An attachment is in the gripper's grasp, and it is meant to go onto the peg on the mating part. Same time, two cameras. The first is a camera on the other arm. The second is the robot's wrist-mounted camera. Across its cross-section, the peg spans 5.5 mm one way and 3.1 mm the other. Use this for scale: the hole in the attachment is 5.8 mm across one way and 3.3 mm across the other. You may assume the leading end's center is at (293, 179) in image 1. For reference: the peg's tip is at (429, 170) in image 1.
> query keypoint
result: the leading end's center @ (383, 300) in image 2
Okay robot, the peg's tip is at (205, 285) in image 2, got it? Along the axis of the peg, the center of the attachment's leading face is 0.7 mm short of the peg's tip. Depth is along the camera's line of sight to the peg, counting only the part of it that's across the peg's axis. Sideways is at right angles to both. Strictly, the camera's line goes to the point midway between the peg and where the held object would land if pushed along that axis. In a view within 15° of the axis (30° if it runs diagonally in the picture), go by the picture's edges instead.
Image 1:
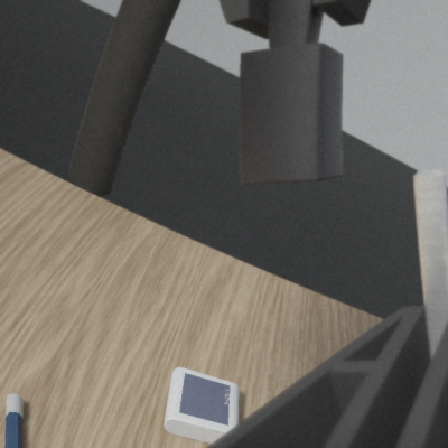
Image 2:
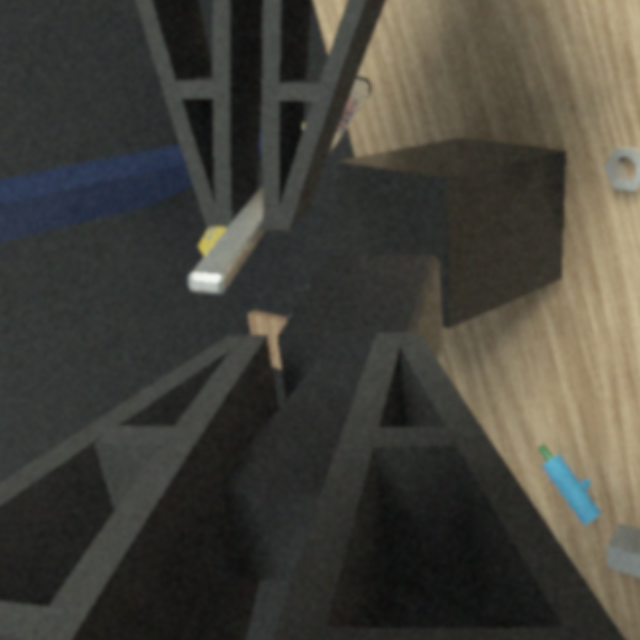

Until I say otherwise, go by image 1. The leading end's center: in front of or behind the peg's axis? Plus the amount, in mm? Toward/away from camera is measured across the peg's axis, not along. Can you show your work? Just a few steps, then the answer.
Image 1: leading end at (293, 179), peg at (429, 170)
Image 2: leading end at (383, 300), peg at (205, 285)
Let g be the gap along the axis, d the offset away from image 1's camera, and s the offset to the right in image 1
s ≈ -24.9 mm
In image 1 it looks 1.0 mm out along the axis: 1.0 g + 0.05 d + 0.01 s = 1.0
In image 2 it looks 21.5 mm across the axis (right is positive): 0.83 d - 0.55 s = 21.5
Solving: g = 0.8 mm, d = 9.4 mm
So: behind, 9.4 mm
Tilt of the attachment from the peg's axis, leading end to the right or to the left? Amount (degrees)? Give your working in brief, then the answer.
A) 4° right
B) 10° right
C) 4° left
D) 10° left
Leading end at (293, 179)
30 mm back along its center line: (294, 22)
If it were straight, that would be at (285, 23)
The difference has a component of 9.7 px to the right
At about 5.24 px/mm, that's 9.7 / 5.24 = 1.9 mm
Its back end leans asin(1.9 / 30) = 4° that way, so its leading end points to the left
So: C
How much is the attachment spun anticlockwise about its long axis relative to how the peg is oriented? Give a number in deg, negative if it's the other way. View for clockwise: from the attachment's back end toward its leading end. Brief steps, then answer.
Across its leading end, its midline runs from (255, 182) to (333, 177)
Matched to the peg, that would run from (258, 181) to (331, 178)
So it's rolled about 8° anticlockwise
So: 8
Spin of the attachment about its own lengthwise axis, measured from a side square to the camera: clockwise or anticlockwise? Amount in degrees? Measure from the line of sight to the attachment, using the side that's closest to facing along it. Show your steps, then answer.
Across its leading end, its midline runs from (255, 182) to (333, 177)
Square to the camera, that would run from (251, 183) to (335, 176)
So it's rolled about 22° clockwise
So: clockwise, 22°
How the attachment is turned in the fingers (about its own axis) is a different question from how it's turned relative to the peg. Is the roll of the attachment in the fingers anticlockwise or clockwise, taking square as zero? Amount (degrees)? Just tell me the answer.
0°
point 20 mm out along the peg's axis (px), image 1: (424, 58)
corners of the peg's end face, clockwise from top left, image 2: (192, 279), (218, 282), (218, 291), (192, 289)
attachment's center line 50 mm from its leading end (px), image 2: (294, 524)
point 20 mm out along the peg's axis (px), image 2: (160, 348)
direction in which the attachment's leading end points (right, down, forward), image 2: [0.09, -0.42, 0.90]
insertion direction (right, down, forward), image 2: [0.03, -0.41, 0.91]
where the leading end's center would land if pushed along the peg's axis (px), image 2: (384, 298)
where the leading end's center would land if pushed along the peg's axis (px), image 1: (293, 183)
